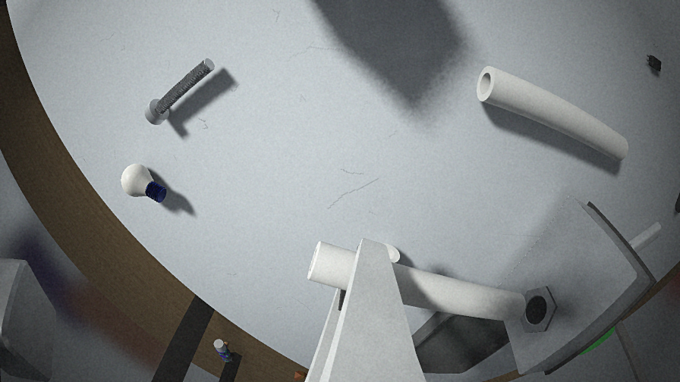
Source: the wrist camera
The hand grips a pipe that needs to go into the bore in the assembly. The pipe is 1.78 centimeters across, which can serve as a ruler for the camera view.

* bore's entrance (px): (535, 310)
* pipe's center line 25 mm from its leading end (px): (487, 302)
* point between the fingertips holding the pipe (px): (360, 263)
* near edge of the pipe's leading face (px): (525, 308)
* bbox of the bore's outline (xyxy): [525, 296, 546, 324]
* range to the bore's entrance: 19.4 cm
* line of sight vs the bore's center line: 38.0 deg
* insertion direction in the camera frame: [0.96, 0.28, 0.06]
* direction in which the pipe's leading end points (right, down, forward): [0.95, 0.31, 0.08]
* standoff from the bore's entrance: 26 mm
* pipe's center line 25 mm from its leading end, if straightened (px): (486, 303)
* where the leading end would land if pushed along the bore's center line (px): (538, 309)

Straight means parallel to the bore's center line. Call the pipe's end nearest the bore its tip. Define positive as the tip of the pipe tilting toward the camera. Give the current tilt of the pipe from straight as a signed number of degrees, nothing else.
-1.8

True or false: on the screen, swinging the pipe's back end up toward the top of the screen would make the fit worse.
True

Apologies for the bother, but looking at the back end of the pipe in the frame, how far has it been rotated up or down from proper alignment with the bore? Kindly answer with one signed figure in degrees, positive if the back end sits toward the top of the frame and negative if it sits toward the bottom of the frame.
+1.5°

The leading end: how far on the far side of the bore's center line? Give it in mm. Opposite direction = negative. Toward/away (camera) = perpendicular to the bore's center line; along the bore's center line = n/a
-3

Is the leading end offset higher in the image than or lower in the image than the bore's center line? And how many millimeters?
1 mm higher
